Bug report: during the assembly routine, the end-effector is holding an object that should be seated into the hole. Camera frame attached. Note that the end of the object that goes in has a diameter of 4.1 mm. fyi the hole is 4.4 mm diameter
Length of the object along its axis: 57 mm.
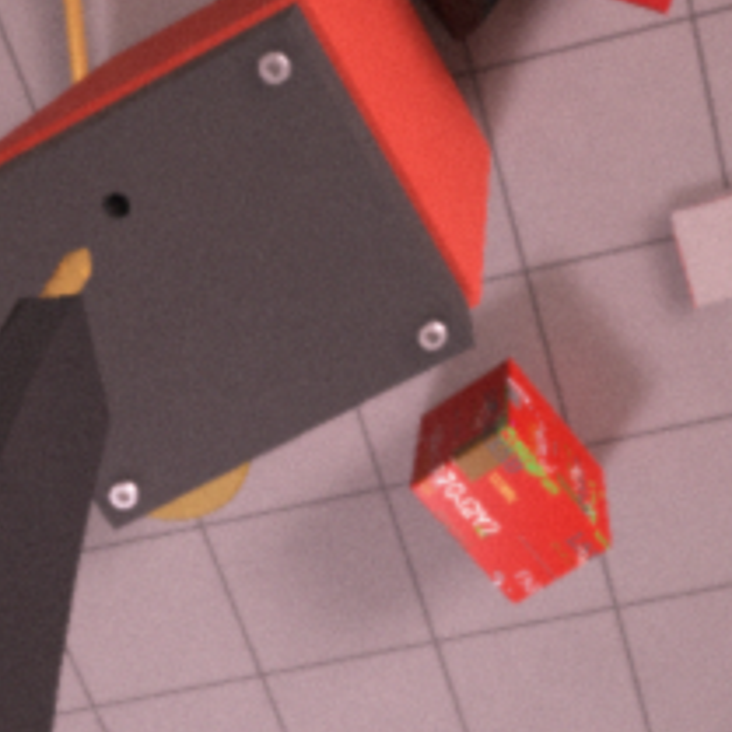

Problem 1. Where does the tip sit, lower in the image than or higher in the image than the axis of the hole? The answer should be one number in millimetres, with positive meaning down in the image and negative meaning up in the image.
0.4

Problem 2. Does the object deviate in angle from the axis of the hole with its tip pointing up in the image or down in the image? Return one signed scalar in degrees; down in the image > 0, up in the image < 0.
-3.2
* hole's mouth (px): [116, 206]
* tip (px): [85, 249]
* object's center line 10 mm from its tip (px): [69, 277]
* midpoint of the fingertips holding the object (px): [17, 359]
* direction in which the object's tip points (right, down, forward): [-0.07, -0.37, 0.93]
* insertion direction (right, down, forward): [-0.07, -0.32, 0.95]
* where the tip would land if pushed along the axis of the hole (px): [115, 208]
